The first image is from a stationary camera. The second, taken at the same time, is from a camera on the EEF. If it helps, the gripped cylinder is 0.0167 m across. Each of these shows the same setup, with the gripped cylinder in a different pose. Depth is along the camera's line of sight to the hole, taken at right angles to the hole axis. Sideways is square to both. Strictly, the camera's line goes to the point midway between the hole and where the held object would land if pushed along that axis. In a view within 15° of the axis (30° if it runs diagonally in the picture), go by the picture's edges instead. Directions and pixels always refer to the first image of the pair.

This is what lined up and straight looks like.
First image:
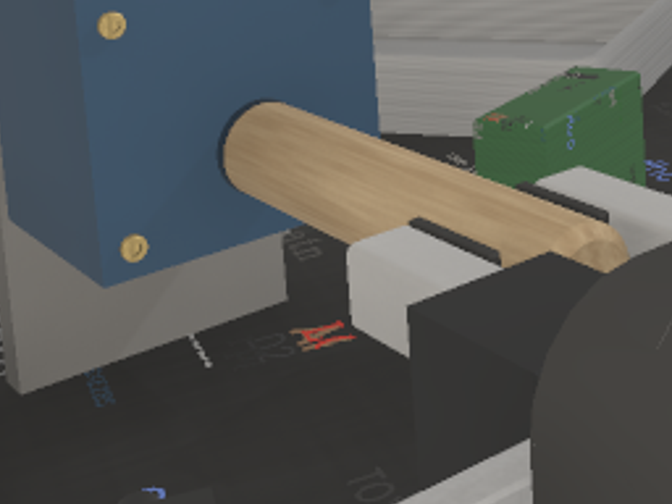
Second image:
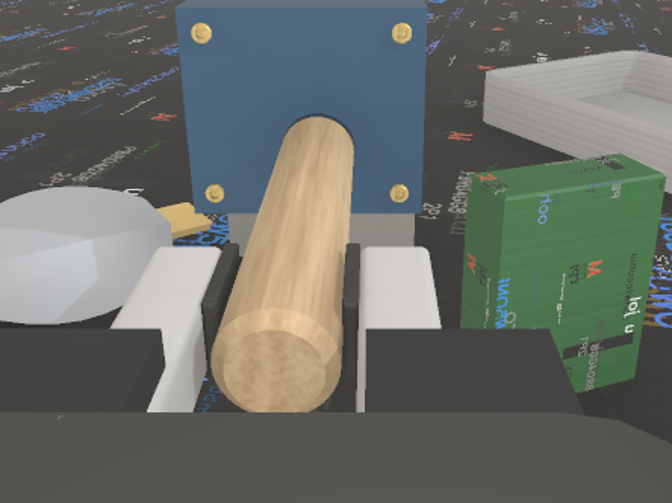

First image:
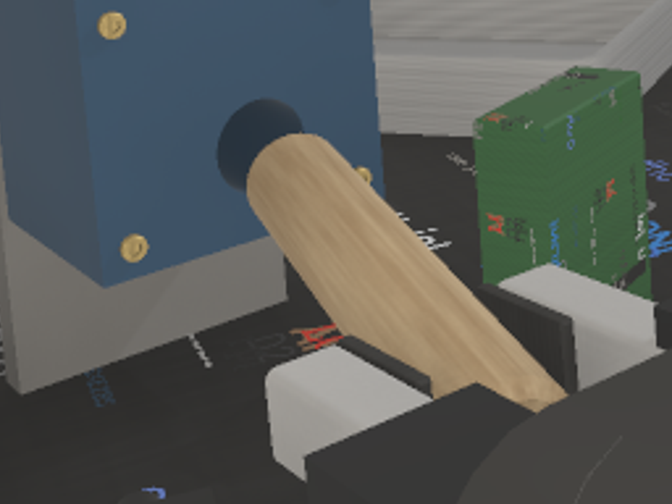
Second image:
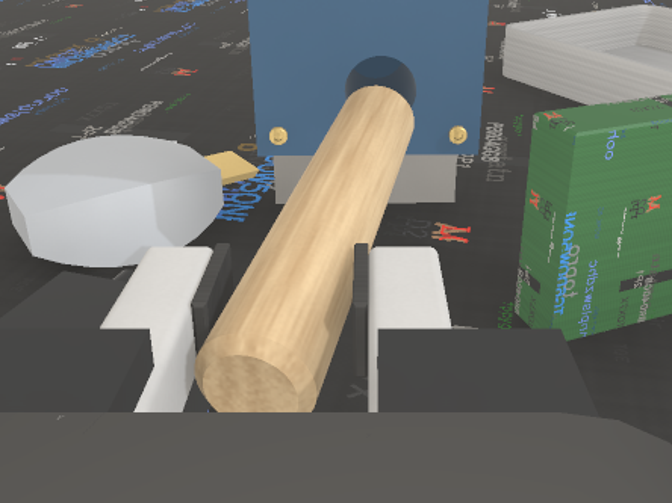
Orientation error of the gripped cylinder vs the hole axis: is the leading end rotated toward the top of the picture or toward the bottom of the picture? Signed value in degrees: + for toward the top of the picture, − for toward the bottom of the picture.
11
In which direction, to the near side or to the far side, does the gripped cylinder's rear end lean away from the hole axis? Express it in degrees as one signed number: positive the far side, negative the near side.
-7
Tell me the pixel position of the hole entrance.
x=261, y=146

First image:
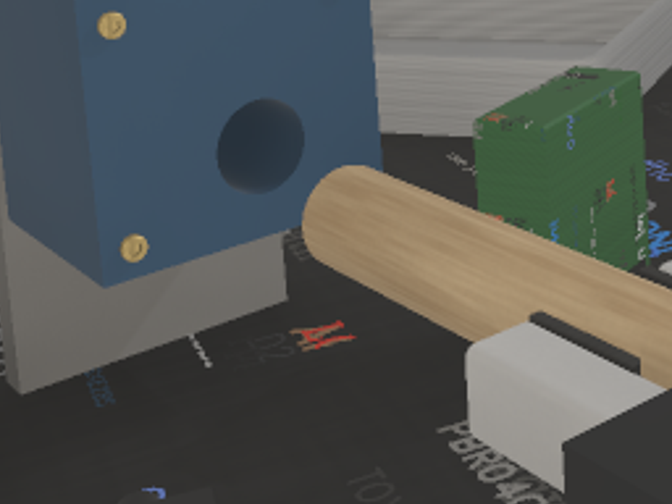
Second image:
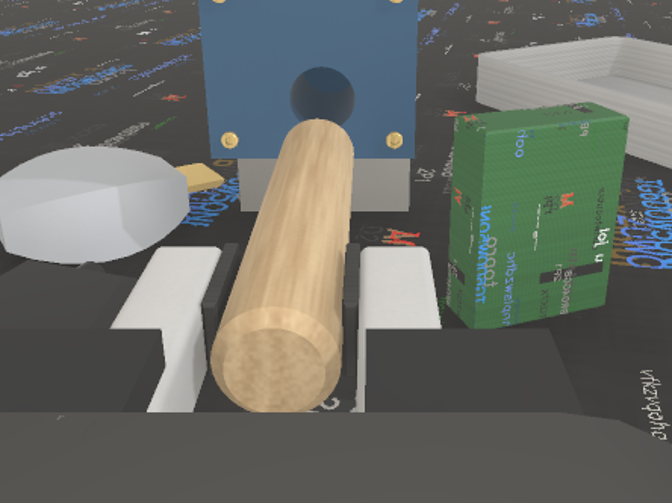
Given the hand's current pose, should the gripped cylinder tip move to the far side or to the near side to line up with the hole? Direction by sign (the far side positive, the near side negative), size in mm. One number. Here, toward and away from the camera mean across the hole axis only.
-3.8
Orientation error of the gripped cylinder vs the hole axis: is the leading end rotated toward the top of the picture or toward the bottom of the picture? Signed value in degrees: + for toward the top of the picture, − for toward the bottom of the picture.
0
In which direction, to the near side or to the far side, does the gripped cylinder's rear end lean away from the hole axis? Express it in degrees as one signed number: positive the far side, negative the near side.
0
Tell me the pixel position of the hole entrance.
x=261, y=146

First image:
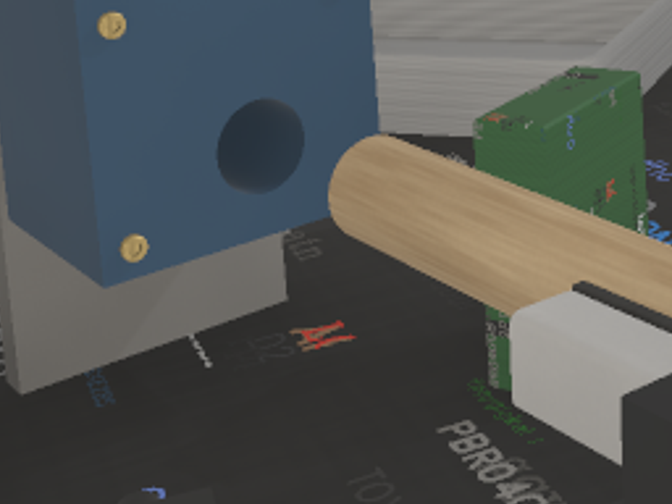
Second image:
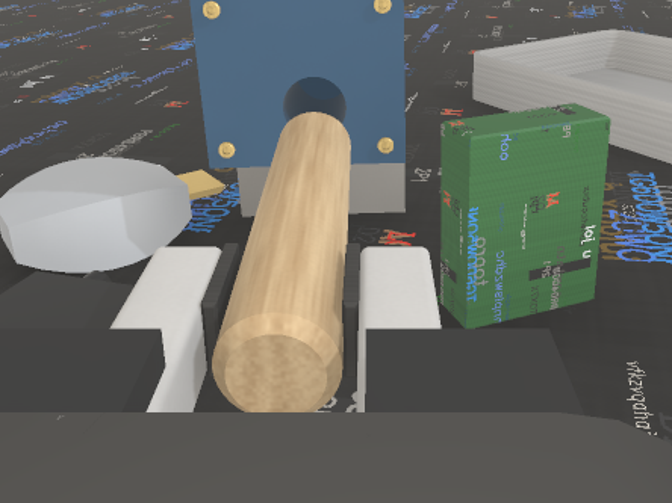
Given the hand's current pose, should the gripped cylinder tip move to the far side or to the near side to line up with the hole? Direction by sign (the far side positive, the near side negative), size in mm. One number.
-1.9
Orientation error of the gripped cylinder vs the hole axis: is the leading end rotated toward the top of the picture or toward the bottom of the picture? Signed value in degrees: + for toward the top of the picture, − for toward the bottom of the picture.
1
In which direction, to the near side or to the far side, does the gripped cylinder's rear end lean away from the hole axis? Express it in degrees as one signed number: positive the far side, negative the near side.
1
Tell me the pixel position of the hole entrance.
x=261, y=146
